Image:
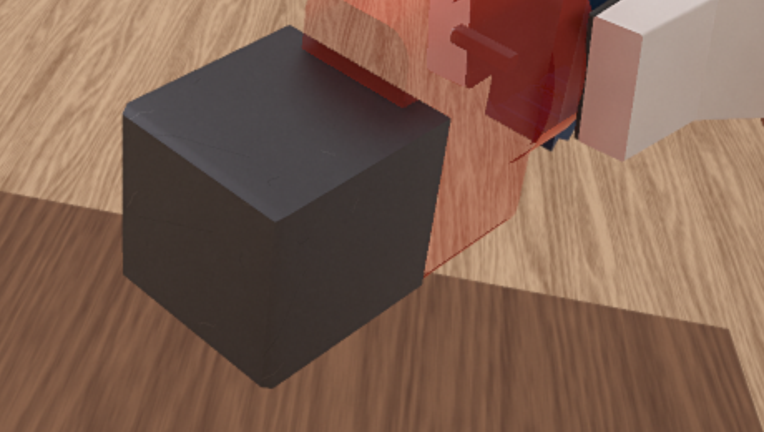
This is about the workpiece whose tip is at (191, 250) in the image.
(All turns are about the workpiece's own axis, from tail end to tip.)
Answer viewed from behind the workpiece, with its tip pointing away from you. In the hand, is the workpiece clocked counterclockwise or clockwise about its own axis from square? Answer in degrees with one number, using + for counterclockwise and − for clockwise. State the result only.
+4
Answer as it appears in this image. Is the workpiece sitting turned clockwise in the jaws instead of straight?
yes
